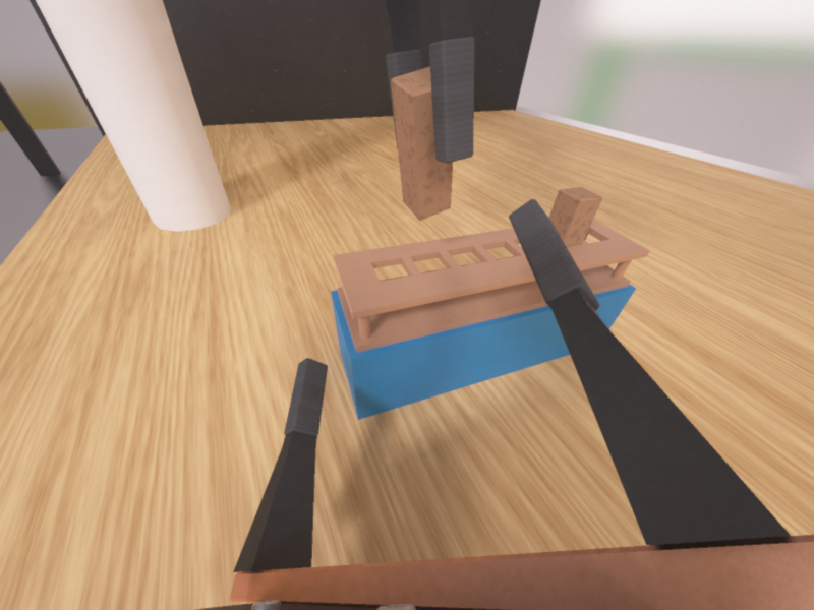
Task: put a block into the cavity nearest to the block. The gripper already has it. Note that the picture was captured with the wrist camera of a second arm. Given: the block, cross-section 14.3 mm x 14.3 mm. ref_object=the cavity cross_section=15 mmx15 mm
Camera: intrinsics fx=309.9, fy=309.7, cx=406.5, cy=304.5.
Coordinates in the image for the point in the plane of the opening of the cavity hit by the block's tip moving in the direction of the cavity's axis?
[421, 261]
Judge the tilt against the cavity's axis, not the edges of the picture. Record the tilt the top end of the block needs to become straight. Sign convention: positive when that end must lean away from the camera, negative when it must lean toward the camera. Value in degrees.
15°
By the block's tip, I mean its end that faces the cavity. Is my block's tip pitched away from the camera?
Yes.
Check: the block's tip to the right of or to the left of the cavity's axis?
left
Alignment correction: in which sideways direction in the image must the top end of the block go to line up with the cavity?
Right
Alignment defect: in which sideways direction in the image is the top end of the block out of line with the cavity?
Left
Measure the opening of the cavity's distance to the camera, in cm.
14.7 cm
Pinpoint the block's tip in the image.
[426, 206]
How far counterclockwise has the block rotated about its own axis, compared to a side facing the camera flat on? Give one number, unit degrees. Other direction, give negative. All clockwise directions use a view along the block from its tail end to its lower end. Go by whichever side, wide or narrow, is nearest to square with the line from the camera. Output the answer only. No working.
28
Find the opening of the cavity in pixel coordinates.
[430, 262]
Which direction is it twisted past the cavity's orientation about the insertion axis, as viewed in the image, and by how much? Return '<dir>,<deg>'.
counterclockwise,7
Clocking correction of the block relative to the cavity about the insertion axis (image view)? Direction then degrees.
CW 7 deg
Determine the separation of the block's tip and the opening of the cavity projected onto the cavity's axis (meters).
0.0271 m
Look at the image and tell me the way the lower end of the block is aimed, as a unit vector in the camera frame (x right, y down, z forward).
[0.08, 0.56, 0.82]
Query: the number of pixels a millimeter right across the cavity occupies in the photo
2.1
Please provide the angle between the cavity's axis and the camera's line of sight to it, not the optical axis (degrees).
57°
